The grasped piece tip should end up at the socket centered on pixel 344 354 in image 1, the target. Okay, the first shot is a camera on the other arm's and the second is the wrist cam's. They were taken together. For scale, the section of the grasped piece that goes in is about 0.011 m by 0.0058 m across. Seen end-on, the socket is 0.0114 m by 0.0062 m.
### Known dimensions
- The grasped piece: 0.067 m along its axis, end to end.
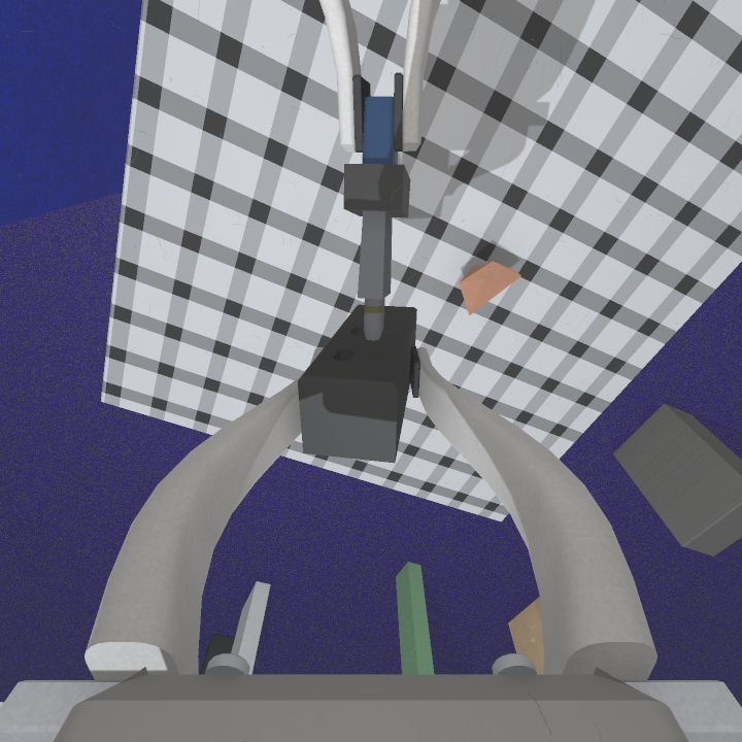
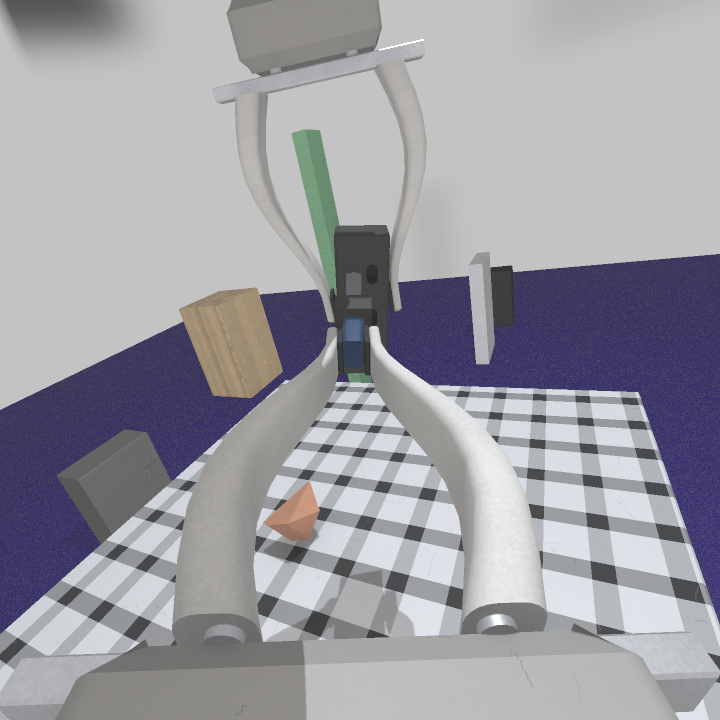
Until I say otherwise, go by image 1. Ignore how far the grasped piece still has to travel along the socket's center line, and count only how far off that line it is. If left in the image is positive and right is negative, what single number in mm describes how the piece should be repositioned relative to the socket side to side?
+10 mm

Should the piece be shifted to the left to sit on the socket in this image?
Yes

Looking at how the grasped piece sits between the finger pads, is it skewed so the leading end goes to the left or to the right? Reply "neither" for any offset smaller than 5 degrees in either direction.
neither

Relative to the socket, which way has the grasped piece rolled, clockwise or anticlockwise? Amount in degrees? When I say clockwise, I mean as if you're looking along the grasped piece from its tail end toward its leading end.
0 degrees

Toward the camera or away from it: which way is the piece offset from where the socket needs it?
Toward

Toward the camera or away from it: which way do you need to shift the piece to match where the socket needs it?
Away

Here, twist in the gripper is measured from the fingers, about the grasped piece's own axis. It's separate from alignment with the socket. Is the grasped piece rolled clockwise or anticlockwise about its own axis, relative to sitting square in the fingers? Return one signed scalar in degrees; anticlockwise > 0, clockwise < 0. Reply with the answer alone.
0

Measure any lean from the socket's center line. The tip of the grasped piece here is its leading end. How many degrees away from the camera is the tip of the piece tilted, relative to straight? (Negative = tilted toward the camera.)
-7°

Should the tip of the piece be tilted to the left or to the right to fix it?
The tip should be tilted to the right.

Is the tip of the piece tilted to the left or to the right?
The tip is tilted to the left.
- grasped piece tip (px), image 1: [373, 337]
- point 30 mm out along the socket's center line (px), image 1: [342, 264]
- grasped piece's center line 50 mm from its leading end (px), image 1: [380, 171]
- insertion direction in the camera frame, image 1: [0.00, 0.91, 0.41]
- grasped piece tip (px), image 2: [354, 278]
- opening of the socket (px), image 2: [372, 274]
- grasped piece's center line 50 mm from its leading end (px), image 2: [353, 331]
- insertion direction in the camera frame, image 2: [-0.02, -0.53, 0.85]
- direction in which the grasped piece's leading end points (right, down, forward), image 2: [-0.01, -0.64, 0.77]
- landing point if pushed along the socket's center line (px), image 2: [354, 274]
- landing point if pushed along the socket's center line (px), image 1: [373, 356]
